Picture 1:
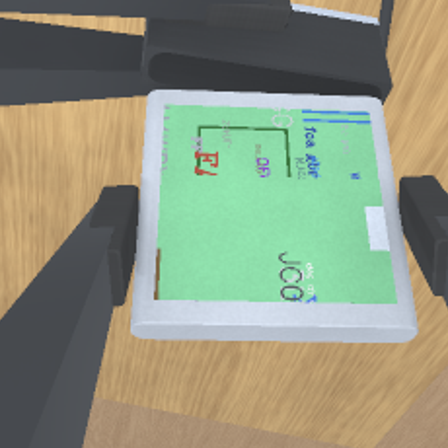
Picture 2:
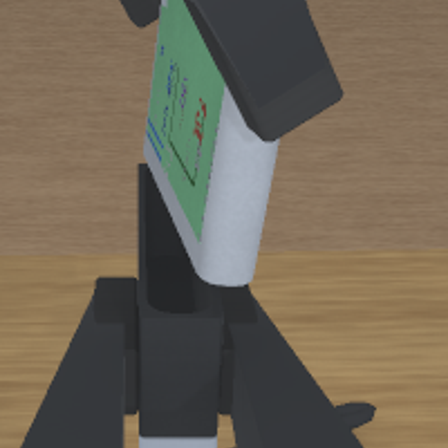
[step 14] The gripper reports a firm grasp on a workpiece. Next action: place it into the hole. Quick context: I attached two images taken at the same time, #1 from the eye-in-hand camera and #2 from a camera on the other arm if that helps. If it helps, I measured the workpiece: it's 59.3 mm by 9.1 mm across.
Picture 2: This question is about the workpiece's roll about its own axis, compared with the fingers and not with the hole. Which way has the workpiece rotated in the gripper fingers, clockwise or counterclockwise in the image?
Clockwise
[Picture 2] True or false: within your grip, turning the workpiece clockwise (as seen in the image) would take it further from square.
True
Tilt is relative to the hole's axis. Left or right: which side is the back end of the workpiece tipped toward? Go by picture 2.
Right
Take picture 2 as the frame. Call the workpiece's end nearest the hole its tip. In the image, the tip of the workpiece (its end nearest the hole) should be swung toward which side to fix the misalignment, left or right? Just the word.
right
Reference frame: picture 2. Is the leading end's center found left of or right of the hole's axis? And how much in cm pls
Right, 0.29 cm
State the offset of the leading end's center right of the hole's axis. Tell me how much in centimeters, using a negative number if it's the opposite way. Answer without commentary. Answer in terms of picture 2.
0.29
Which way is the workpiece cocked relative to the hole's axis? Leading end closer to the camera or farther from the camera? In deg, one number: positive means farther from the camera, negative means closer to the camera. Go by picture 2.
-1.4
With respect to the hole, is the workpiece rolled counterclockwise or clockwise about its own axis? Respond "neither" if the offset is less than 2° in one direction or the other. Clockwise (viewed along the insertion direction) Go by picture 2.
Counterclockwise
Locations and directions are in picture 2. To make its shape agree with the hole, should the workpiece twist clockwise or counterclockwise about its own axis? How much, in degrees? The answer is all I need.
Clockwise, 8.8°
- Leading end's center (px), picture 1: x=265, y=103
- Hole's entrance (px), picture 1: x=267, y=84
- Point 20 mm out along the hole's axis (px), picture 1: x=271, y=143
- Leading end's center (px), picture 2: x=189, y=207
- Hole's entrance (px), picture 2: x=173, y=226
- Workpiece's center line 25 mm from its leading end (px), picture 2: x=209, y=76
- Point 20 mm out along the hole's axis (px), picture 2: x=175, y=125
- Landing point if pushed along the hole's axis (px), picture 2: x=189, y=226
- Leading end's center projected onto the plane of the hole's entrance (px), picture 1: x=264, y=92
